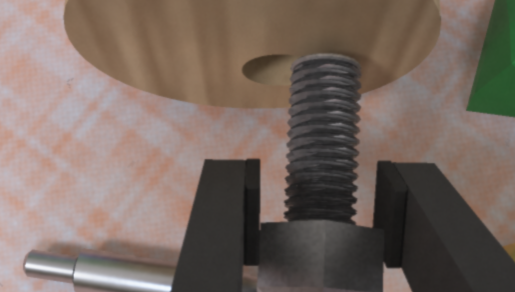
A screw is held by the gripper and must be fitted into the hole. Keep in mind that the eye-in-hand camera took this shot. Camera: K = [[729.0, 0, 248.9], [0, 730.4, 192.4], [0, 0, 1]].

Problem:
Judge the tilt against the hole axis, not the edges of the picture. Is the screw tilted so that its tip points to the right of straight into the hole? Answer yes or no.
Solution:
yes

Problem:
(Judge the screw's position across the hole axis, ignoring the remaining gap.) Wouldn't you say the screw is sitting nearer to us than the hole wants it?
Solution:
Yes

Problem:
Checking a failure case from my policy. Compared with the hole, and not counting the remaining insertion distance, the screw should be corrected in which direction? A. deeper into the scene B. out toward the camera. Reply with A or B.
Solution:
A

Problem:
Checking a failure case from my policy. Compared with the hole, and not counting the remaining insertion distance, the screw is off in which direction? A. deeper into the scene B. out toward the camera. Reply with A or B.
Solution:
B

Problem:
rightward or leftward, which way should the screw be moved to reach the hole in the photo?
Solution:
leftward

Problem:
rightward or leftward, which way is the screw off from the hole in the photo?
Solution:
rightward

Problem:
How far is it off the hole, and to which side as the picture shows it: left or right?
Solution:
7.9 mm to the right

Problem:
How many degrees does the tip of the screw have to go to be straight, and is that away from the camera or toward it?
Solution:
3°, away from the camera

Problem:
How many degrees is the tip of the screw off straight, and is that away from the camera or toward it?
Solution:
3°, toward the camera

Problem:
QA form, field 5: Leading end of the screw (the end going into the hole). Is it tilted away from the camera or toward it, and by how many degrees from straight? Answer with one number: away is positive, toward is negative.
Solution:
-3°
